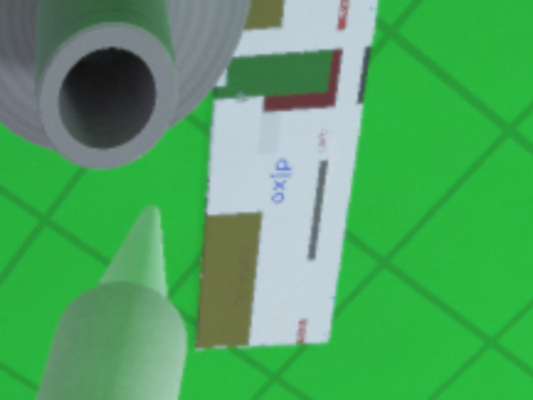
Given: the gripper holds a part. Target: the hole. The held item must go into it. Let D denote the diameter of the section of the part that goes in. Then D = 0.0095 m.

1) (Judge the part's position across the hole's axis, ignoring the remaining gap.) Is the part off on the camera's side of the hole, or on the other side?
the other side
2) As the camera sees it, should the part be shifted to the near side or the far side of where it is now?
the near side
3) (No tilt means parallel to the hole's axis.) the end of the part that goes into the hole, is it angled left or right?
right
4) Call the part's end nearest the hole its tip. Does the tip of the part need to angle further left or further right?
Further left
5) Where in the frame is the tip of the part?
(150, 213)
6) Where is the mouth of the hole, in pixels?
(107, 99)
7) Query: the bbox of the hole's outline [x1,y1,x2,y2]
[58, 47, 156, 148]
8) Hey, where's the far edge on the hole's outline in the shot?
(112, 148)
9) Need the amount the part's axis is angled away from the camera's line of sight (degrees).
25
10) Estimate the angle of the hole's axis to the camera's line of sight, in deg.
22
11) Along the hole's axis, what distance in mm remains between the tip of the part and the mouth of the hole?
27.6 mm
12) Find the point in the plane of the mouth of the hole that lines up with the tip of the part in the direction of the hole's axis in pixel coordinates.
(138, 109)
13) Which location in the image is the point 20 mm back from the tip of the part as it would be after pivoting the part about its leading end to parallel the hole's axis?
(161, 305)
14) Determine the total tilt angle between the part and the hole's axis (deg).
9
